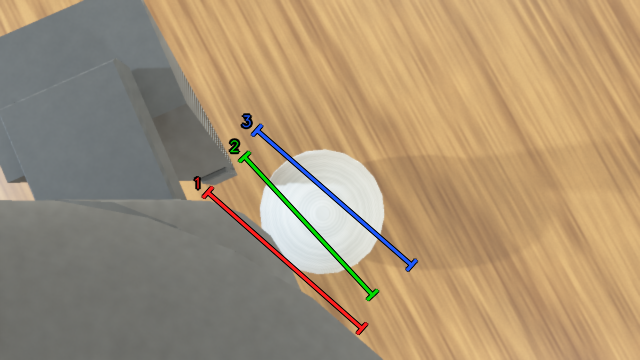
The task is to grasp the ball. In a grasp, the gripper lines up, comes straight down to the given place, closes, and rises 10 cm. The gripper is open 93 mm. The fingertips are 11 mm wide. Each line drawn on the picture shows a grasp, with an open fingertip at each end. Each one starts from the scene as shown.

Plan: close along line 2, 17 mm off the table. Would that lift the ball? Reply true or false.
true

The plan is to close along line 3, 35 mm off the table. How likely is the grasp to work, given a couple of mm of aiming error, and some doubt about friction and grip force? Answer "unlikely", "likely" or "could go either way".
likely
